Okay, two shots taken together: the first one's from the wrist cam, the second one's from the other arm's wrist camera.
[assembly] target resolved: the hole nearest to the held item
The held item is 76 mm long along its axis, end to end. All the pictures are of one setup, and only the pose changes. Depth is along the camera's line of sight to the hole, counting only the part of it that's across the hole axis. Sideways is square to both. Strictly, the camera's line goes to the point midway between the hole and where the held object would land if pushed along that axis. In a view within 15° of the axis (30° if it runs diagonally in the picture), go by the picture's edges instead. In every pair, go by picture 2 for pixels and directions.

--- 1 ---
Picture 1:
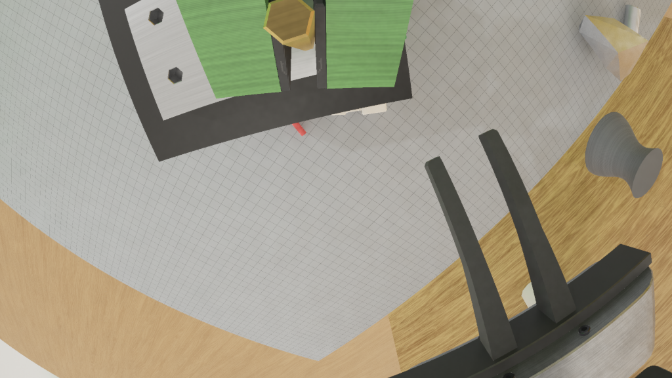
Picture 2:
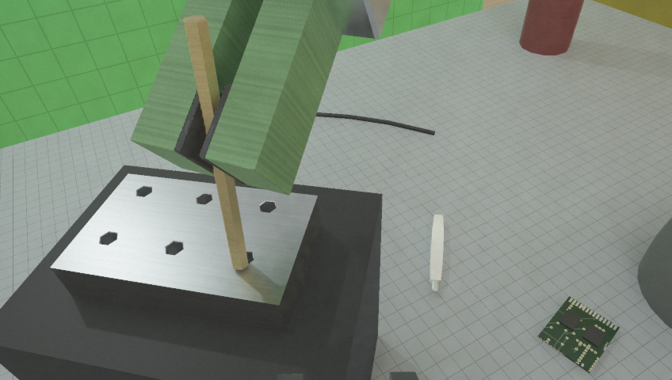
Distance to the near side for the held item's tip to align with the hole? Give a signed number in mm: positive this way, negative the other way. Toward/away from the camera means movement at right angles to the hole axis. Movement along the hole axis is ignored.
-2.6
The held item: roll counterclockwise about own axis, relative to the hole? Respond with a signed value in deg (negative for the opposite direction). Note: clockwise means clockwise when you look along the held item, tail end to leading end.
4
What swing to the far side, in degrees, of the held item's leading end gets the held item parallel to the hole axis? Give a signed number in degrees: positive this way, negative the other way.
5

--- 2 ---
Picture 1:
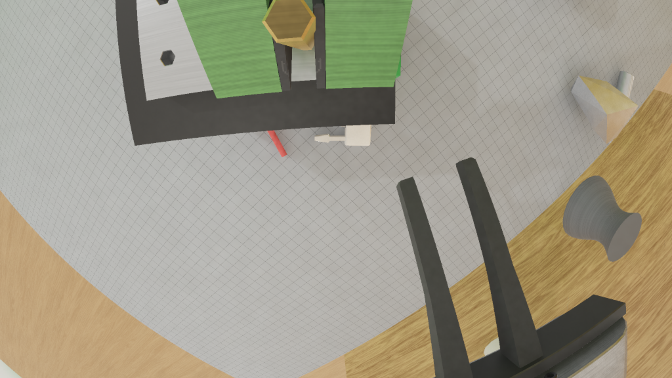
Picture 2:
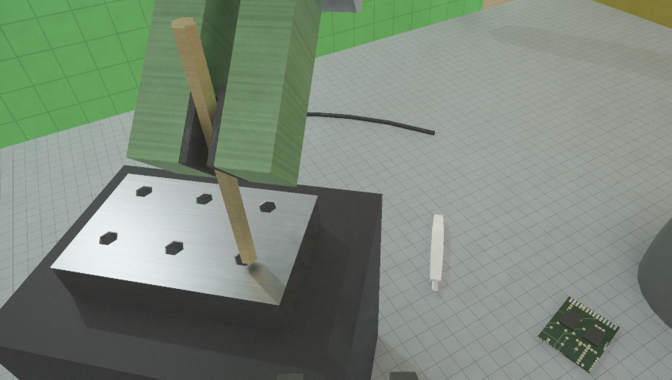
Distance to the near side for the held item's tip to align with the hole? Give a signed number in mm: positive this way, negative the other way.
-2.9
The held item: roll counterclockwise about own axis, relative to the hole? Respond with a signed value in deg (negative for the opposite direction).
0
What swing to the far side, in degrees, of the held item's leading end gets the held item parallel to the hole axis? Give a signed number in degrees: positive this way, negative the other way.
0

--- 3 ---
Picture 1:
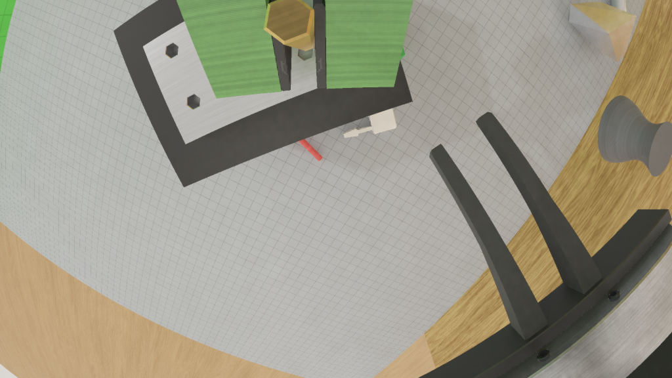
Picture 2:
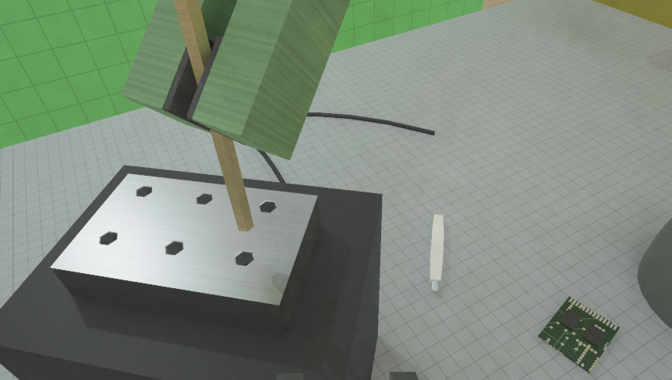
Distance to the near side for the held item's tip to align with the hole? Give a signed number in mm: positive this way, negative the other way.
1.0
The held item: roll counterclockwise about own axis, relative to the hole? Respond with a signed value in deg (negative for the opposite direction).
0
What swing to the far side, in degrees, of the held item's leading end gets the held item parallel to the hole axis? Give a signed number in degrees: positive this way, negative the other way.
-1

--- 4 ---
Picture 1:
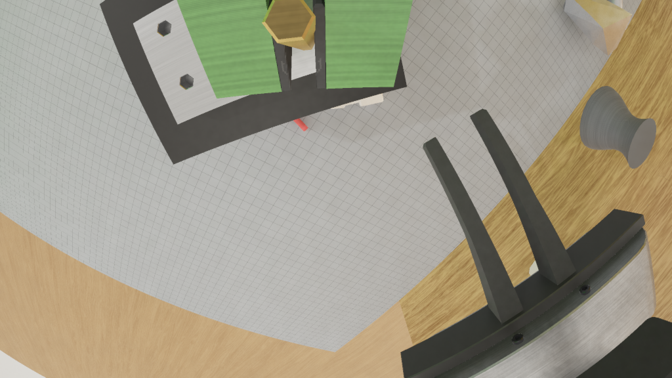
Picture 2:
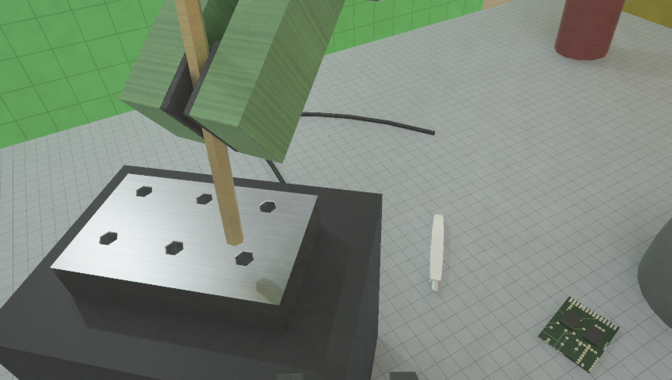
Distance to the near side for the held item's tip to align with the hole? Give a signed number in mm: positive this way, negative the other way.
-1.6
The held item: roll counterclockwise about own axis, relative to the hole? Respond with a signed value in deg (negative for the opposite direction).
-12
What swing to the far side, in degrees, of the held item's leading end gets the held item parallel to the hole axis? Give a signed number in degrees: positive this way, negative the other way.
7

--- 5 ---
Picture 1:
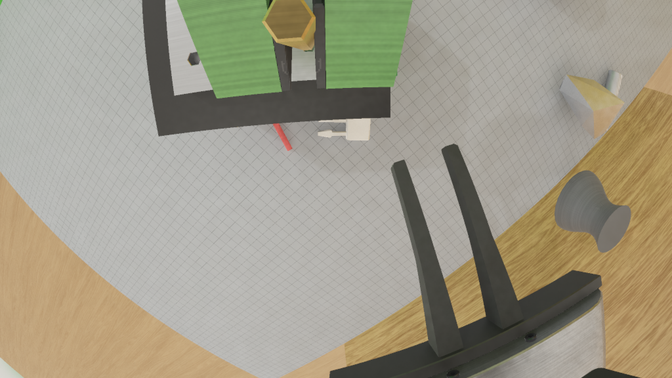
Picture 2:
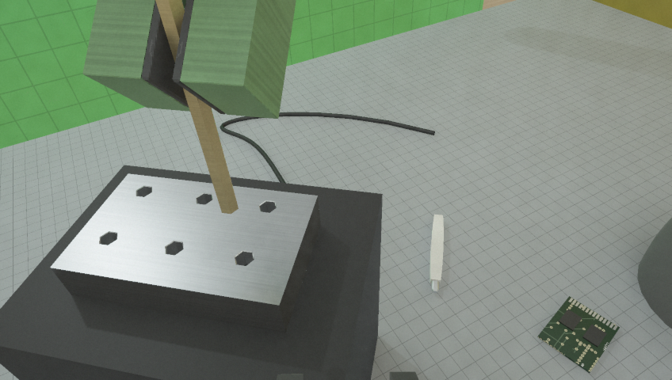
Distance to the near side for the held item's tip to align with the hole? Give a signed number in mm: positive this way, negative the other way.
0.0
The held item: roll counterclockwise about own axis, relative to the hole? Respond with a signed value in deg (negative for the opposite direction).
0
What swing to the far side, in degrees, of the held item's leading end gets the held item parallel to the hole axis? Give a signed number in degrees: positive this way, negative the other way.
0
